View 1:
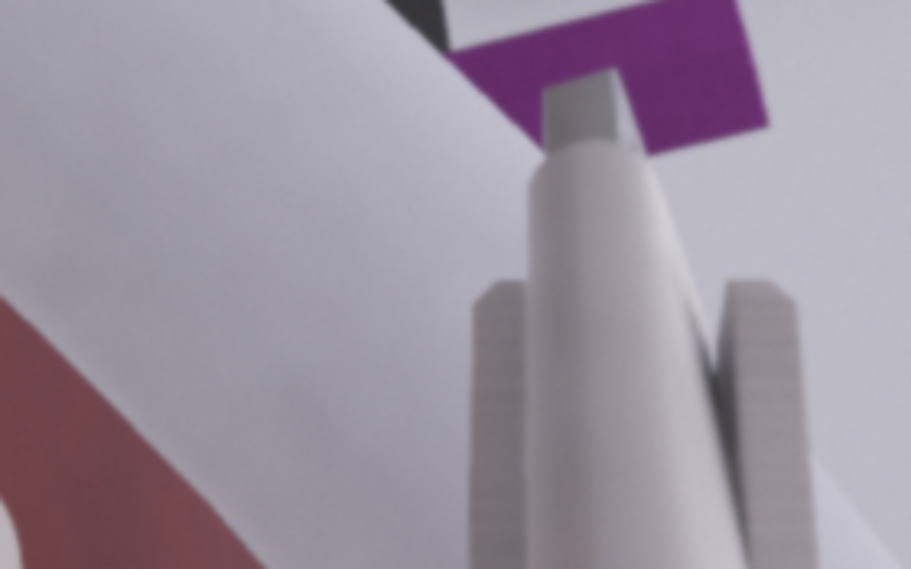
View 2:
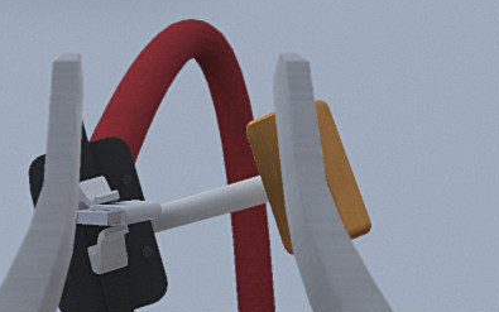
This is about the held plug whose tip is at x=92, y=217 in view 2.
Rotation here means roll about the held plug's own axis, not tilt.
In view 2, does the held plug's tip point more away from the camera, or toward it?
Toward

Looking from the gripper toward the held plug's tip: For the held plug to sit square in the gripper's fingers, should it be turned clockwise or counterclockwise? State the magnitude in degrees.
Clockwise, 19°

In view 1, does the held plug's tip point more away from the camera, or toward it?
Away
